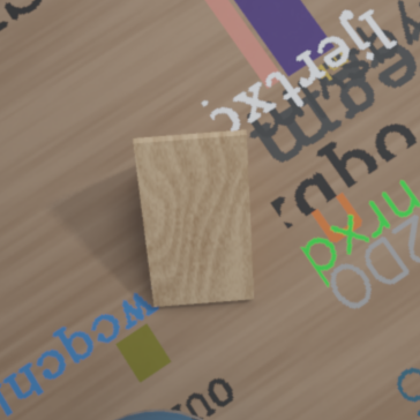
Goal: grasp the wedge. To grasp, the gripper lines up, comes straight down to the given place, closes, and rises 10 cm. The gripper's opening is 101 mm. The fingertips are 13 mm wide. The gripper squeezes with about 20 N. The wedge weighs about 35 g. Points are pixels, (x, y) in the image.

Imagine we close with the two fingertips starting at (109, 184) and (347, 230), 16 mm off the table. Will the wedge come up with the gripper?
Yes.
